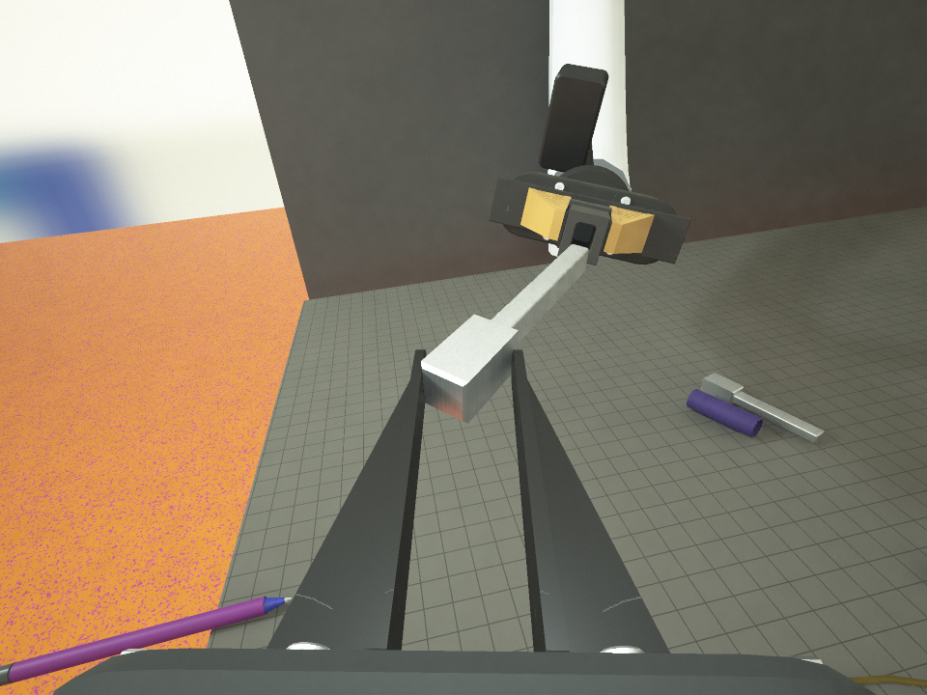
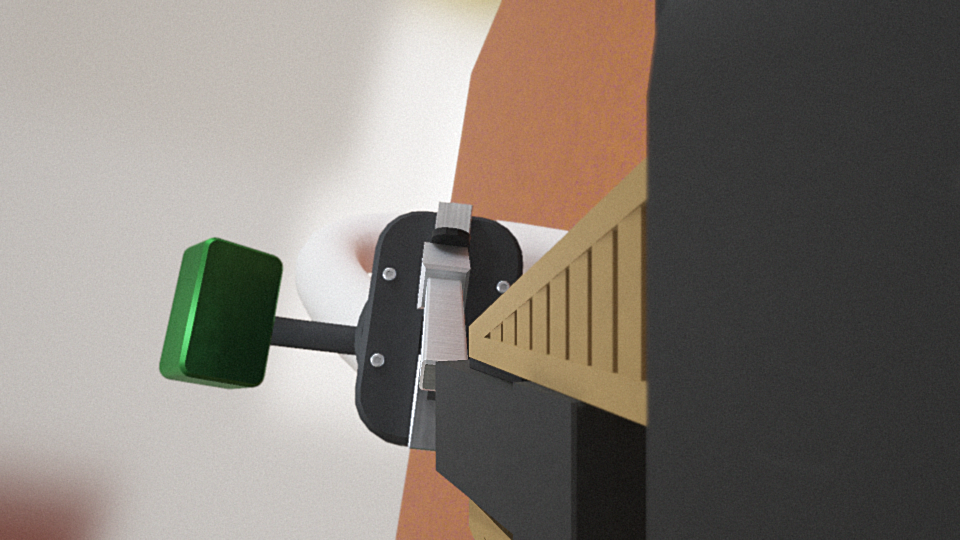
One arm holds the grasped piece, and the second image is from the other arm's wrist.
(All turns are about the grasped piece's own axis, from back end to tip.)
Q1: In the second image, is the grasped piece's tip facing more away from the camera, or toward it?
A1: toward
